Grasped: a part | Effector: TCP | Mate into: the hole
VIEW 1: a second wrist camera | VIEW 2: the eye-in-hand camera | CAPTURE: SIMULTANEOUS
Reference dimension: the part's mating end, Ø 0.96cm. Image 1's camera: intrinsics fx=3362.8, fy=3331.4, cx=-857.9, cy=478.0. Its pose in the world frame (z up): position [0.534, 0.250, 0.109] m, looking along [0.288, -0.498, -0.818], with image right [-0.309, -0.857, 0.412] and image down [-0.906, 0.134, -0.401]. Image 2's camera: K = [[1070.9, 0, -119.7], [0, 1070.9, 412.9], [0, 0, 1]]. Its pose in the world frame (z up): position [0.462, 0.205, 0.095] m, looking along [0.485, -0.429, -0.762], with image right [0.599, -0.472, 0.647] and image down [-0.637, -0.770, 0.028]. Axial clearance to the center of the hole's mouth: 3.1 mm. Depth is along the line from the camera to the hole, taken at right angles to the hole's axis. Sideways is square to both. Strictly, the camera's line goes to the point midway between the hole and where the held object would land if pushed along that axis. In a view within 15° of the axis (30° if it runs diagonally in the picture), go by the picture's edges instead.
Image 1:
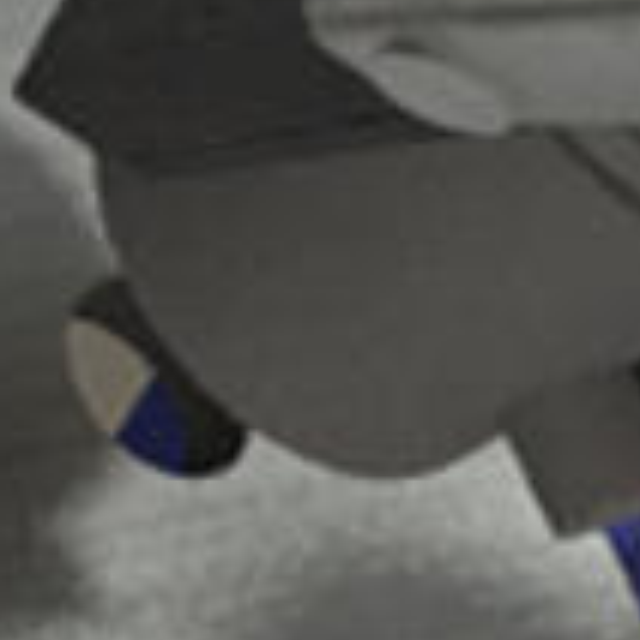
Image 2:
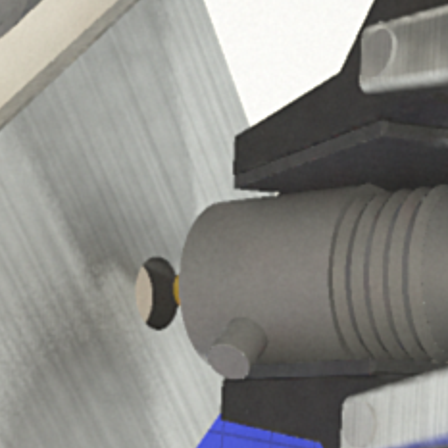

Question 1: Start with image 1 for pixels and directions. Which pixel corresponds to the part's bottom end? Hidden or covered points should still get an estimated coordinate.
[202, 311]
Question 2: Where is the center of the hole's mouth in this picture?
[161, 375]
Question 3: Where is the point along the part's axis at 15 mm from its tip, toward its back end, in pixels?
[454, 144]
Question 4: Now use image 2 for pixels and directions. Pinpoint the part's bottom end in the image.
[184, 289]
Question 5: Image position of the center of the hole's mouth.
[158, 293]
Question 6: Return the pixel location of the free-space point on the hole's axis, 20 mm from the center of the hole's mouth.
[294, 284]
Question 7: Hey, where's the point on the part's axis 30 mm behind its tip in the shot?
[410, 276]
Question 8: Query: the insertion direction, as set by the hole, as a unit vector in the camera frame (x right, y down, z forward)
[-0.65, -0.03, 0.76]
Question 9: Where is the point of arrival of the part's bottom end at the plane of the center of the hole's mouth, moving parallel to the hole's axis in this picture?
[165, 290]
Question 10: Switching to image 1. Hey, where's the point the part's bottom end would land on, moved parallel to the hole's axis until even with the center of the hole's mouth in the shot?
[157, 341]
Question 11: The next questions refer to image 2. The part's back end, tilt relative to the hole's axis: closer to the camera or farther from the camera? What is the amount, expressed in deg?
farther, 1°
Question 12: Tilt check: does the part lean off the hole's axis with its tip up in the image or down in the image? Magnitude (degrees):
up, 1°
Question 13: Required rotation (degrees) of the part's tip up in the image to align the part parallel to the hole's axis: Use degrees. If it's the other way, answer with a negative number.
-1
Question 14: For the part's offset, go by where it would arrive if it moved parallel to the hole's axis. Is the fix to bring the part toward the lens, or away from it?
Toward the lens, 1.7 mm.
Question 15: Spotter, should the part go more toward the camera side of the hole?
Yes
